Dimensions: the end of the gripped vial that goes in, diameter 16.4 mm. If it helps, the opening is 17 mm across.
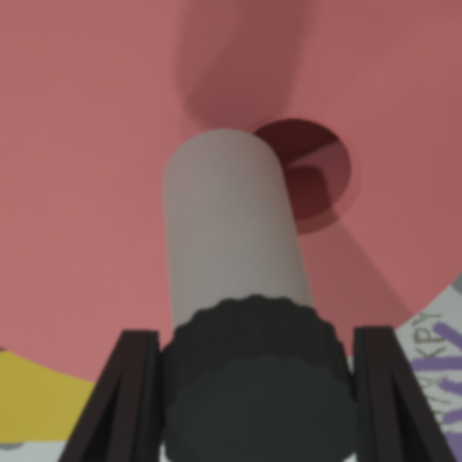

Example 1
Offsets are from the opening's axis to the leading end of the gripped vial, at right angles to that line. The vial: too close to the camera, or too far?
Too close
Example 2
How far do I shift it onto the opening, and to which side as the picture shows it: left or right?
10 mm to the right
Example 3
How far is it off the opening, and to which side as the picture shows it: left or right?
10 mm to the left
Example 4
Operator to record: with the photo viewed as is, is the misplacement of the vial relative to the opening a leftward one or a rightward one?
Leftward
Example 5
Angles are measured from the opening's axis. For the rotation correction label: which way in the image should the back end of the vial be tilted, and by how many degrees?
Left, 6°
